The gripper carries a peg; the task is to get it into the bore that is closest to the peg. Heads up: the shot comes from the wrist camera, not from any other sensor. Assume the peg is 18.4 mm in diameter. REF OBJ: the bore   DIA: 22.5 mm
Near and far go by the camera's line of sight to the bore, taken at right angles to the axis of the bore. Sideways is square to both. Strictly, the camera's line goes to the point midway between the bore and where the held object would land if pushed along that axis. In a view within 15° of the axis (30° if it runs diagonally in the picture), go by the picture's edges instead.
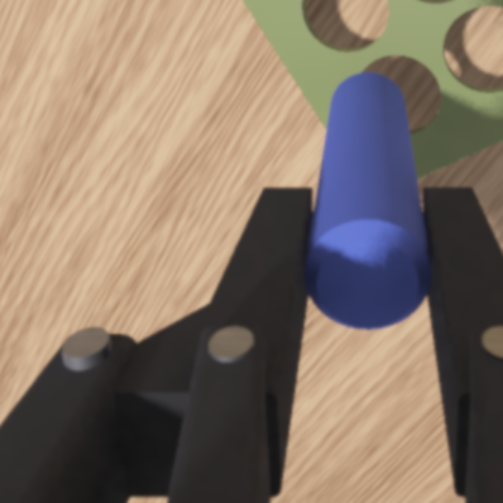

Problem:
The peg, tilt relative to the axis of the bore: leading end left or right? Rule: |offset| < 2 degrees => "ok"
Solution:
Left

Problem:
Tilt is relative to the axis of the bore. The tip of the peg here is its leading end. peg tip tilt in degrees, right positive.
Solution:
-9.5

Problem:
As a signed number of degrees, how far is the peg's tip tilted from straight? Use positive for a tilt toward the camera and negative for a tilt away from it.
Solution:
-6.0°

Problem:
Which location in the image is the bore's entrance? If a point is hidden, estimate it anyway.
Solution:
(397, 96)

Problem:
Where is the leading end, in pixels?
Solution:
(367, 104)

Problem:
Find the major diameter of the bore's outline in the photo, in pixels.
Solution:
87 px

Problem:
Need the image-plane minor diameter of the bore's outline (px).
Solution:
79 px

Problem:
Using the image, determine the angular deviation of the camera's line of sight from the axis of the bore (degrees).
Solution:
23.3 degrees

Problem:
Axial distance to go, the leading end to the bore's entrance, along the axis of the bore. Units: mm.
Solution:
8.9 mm

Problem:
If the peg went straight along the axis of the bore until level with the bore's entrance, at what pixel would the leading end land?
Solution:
(374, 91)
